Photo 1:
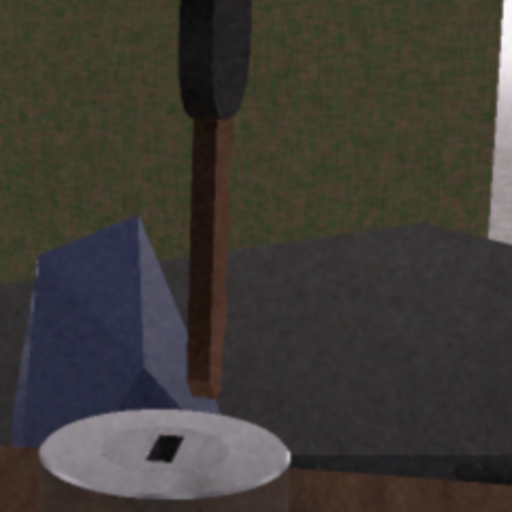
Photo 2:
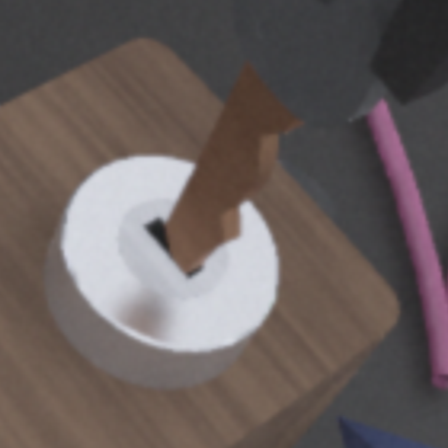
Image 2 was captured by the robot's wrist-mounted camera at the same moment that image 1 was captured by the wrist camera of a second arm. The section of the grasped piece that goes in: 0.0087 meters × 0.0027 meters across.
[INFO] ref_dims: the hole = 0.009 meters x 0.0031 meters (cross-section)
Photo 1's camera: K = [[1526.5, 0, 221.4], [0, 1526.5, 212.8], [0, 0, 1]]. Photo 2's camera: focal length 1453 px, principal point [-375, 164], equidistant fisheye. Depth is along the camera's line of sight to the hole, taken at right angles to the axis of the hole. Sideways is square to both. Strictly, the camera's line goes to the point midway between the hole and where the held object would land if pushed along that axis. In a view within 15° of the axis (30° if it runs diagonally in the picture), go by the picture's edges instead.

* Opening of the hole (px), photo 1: [165, 448]
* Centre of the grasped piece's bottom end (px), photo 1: [206, 394]
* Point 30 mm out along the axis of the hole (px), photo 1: [171, 192]
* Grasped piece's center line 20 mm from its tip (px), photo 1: [211, 226]
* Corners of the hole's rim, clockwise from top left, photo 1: [159, 434], [184, 436], [171, 463], [144, 461]
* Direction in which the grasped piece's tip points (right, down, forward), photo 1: [-0.03, 0.98, 0.19]
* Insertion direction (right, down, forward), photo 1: [-0.03, 0.98, 0.19]
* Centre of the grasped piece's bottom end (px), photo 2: [186, 261]
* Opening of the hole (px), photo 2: [173, 247]
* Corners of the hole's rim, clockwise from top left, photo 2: [142, 226], [159, 216], [205, 268], [188, 279]
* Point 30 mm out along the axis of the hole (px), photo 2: [255, 92]
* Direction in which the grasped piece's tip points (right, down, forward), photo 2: [0.00, 0.60, 0.80]
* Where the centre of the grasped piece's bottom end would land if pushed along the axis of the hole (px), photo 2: [172, 286]
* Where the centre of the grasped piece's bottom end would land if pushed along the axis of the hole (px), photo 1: [204, 439]

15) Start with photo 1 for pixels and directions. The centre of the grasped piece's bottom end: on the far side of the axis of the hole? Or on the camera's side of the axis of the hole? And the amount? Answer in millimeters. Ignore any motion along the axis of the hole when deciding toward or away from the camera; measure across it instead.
3.5 mm to the far side

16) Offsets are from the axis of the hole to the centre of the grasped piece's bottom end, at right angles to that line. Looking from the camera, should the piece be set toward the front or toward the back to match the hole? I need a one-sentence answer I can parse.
It should be set toward the front.

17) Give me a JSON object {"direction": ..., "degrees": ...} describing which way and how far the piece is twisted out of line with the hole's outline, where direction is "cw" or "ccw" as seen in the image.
{"direction": "cw", "degrees": 5}
